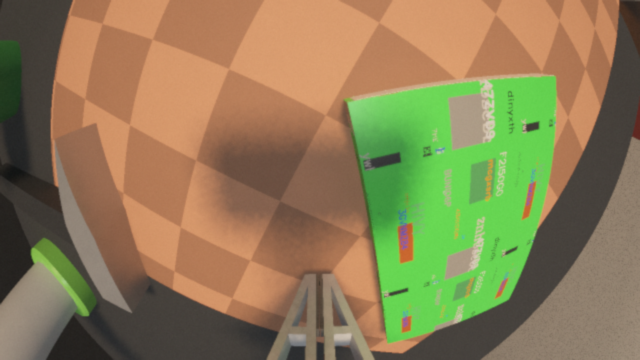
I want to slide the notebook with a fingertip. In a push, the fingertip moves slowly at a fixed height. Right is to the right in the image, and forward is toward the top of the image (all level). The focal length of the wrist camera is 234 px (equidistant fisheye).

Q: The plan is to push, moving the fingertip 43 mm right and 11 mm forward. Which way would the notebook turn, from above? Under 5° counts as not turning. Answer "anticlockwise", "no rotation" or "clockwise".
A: no rotation

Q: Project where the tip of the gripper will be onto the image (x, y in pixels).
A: (418, 256)

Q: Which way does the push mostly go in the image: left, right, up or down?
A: right

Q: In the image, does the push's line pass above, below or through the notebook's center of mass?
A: Through it

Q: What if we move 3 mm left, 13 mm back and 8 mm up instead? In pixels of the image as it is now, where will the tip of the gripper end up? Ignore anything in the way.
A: (313, 310)
